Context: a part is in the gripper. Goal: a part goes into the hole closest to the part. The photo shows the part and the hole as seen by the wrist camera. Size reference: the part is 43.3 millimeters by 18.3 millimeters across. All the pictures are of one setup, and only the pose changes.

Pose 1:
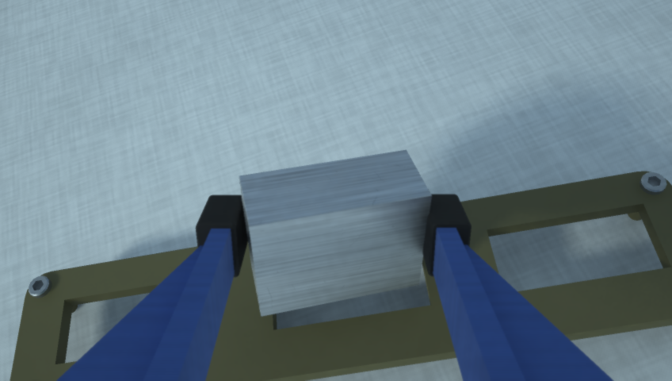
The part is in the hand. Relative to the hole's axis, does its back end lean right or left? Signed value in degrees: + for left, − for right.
-14

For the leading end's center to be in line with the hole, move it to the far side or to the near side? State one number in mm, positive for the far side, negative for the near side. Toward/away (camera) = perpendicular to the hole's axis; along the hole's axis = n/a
0

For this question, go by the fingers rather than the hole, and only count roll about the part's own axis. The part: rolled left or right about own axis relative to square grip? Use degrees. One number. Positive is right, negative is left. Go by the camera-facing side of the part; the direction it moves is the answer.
14

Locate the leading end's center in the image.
(333, 275)

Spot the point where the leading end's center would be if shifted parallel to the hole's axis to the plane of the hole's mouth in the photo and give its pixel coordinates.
(338, 287)

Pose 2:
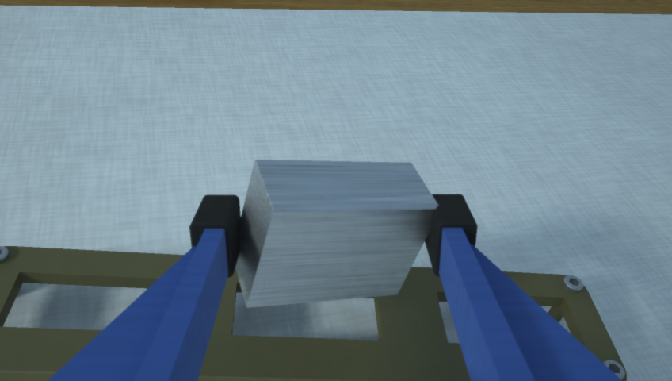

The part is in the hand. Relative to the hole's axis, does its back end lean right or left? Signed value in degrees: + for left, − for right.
-8

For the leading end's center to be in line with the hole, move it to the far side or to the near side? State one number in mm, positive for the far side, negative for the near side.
7

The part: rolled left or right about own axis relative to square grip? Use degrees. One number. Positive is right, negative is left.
19

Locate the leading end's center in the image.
(315, 275)

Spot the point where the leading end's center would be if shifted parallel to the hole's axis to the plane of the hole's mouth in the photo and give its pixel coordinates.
(307, 329)
